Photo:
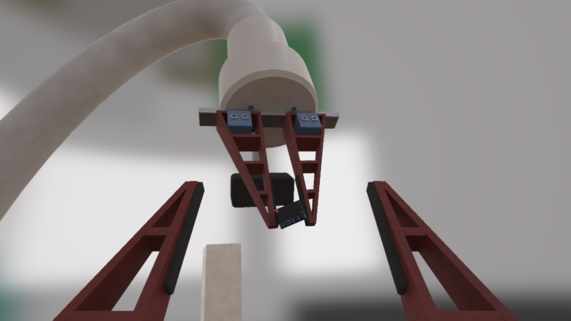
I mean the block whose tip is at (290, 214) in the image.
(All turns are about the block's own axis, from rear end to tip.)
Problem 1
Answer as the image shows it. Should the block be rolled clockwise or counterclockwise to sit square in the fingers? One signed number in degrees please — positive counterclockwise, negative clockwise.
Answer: -19
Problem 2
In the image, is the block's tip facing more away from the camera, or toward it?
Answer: toward
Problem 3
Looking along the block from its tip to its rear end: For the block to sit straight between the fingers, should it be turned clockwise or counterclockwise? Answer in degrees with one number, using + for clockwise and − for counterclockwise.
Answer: 19
